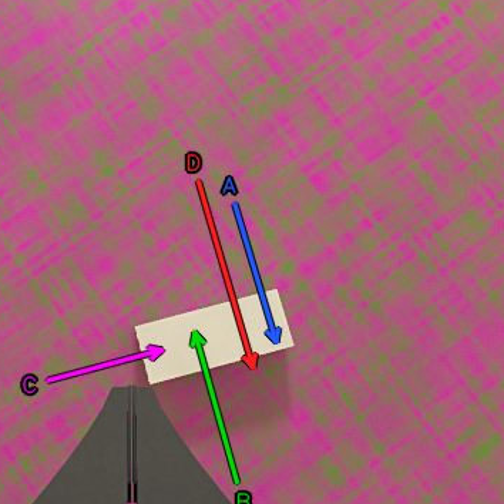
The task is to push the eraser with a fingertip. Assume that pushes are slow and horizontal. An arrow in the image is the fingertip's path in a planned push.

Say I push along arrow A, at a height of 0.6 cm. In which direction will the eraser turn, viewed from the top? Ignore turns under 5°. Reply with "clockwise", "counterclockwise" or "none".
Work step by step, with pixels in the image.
The push goes from (235, 204) to (276, 341).
In the image, it goes mostly down.
The center of mass is at (211, 336).
The push's line passes right of the center of mass.
Pushing down, right of the center of mass, turns it clockwise.
Answer: clockwise
